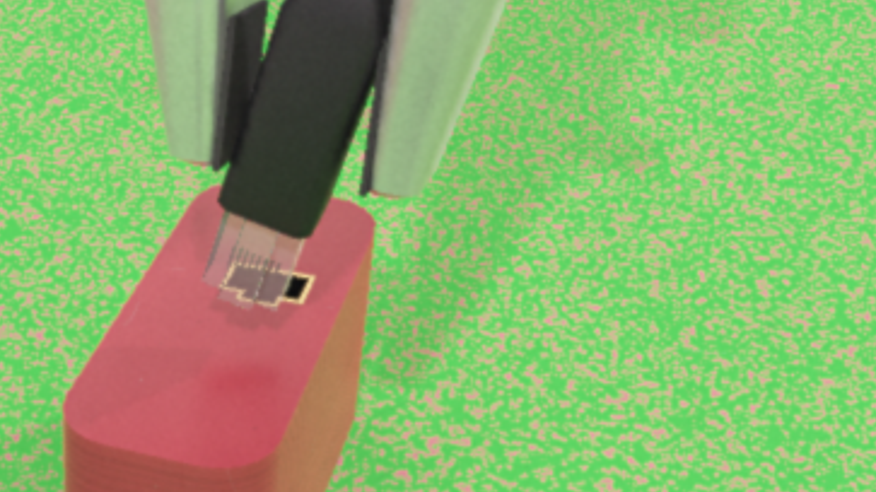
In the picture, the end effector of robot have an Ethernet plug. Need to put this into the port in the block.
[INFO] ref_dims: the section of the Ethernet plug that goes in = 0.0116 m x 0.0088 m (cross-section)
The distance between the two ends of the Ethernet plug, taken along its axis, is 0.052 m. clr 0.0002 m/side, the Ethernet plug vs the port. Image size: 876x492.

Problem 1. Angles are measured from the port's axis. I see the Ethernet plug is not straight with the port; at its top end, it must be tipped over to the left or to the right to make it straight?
It must be tipped to the left.
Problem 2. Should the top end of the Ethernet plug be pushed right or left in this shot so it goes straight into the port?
Left.
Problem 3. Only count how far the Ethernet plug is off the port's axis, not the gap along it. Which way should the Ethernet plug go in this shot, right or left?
It should go right.
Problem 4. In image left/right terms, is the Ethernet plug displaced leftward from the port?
Yes
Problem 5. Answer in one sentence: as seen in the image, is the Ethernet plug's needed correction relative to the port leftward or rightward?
Its needed correction is rightward.
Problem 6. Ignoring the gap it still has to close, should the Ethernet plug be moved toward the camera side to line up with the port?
No
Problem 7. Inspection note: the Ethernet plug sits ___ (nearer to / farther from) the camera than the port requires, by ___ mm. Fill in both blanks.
Nearer to, 14 mm
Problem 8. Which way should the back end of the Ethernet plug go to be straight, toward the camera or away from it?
Away from the camera, by 2°.
